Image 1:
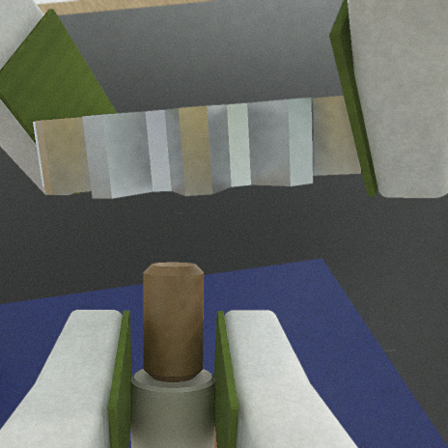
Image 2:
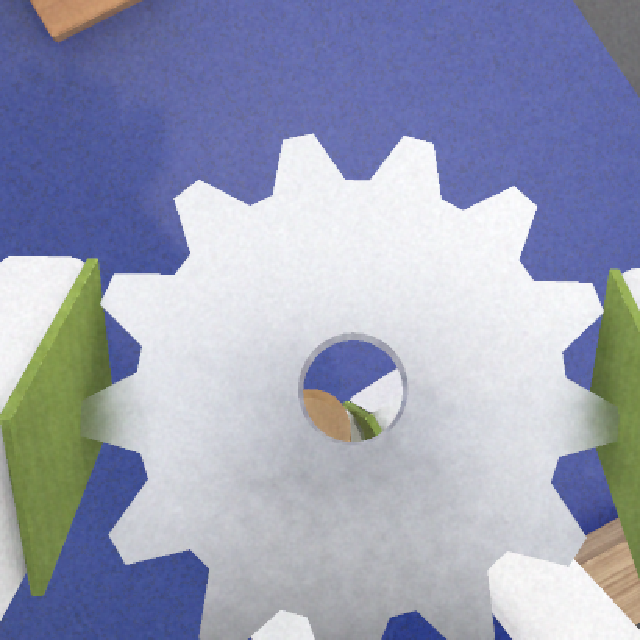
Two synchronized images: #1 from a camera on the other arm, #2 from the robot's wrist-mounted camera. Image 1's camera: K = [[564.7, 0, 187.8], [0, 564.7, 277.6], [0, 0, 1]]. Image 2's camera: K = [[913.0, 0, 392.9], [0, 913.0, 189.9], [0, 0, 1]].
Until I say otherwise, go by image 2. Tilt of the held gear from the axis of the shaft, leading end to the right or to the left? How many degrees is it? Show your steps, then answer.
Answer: Leading end at (353, 390)
10 mm back along its center line: (353, 388)
If it were straight, that would be at (352, 370)
The difference has a component of 0.9 px to the right
At about 9.69 px/mm, that's 0.9 / 9.69 = 0.1 mm
Its back end leans asin(0.1 / 10) = 1° that way, so its leading end points to the left
Answer: Left, 1°
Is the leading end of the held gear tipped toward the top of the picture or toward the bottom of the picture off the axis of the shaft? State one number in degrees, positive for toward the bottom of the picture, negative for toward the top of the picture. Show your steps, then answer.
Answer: Leading end at (353, 390)
10 mm back along its center line: (353, 388)
If it were straight, that would be at (352, 370)
The difference has a component of 17.1 px toward the bottom of the picture
At about 9.67 px/mm, that's 17.1 / 9.67 = 1.8 mm
Its back end leans asin(1.8 / 10) = 10° that way, so its leading end points toward the top of the picture
Answer: -10
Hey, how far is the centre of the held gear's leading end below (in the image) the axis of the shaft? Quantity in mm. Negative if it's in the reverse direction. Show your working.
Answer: Leading end at (353, 390), shaft at (308, 428)
Gap along the axis ≈ 15.9 mm
Pushed straight on, it lands at (353, 415)
Its miss has a component of 13.2 px toward the top of the picture
Scale that way ≈ 7.89 px/mm
Offset = 13.2 / 7.89 = 1.7 mm
Answer: -1.7
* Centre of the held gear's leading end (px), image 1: (207, 172)
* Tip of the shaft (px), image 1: (173, 264)
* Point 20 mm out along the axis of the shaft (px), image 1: (174, 148)
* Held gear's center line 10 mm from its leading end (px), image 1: (203, 110)
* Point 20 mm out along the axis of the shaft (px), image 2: (300, 397)
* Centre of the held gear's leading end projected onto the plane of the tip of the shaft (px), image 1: (206, 265)
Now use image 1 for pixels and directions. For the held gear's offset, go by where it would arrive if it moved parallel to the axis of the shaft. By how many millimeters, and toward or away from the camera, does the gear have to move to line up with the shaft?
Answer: 1.6 mm away from the camera.
